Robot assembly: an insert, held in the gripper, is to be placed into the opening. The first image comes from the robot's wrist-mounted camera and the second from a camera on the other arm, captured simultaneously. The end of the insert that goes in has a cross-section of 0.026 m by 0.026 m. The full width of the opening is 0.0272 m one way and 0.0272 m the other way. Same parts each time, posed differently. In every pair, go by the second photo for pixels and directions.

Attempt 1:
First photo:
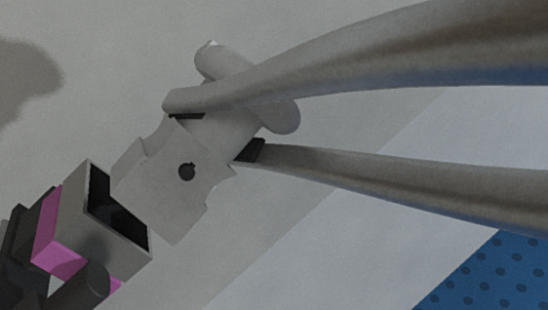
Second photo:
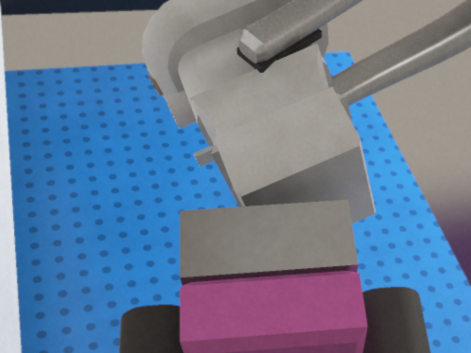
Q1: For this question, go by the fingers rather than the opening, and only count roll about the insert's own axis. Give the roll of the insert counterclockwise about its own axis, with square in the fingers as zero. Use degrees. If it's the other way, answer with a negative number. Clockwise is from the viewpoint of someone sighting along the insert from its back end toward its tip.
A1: -12

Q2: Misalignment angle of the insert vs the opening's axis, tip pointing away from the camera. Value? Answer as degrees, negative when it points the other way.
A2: -1
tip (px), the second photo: [312, 206]
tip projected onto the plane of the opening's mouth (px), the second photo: [317, 246]

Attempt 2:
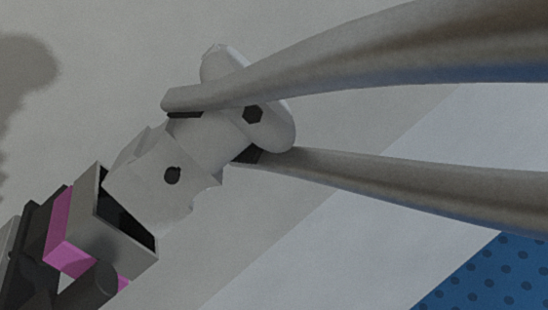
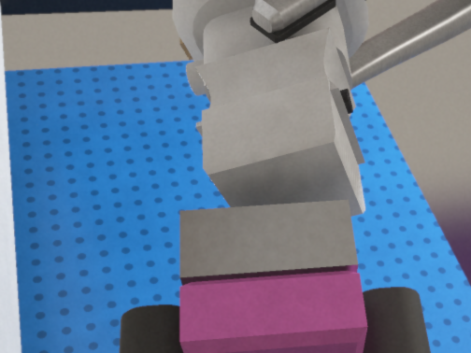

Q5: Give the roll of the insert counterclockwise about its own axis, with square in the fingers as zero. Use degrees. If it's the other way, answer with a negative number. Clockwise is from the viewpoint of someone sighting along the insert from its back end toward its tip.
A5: -17

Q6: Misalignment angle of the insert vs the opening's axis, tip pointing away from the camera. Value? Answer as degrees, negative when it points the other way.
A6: +1
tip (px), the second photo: [289, 195]
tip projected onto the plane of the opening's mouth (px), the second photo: [293, 236]

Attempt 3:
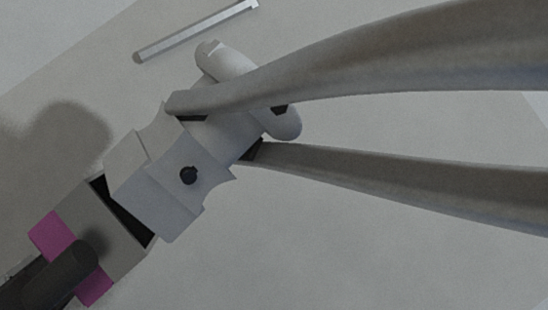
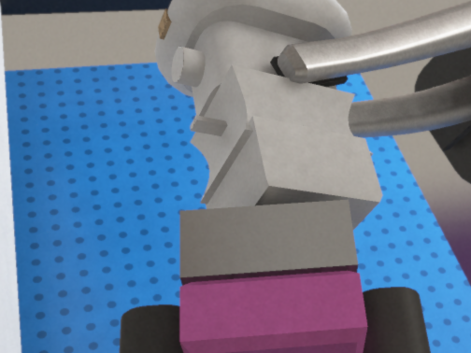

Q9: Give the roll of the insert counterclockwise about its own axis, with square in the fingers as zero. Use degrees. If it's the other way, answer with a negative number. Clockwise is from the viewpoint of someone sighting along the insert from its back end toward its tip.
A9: -1

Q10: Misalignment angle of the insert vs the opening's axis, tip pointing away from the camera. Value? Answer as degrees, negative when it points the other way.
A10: +3
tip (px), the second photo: [297, 229]
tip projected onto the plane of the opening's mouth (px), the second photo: [299, 248]

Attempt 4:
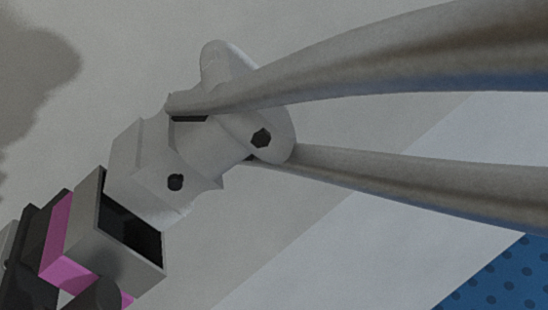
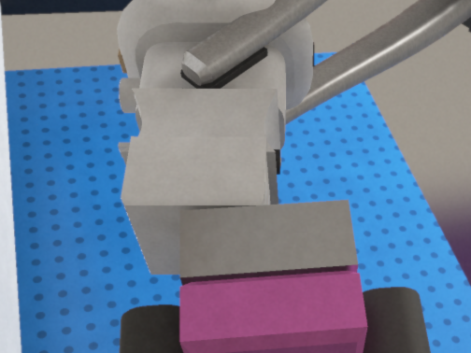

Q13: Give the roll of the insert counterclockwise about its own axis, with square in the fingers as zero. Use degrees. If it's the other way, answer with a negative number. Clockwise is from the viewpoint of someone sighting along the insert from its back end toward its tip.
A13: -1

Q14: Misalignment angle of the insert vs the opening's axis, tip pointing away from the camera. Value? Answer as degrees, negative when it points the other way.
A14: 0
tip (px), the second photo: [201, 242]
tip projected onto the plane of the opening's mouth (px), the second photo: [201, 252]
